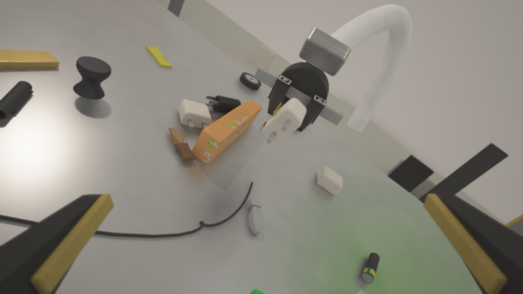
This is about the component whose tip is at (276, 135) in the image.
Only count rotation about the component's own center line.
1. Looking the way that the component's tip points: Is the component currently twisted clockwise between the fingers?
No
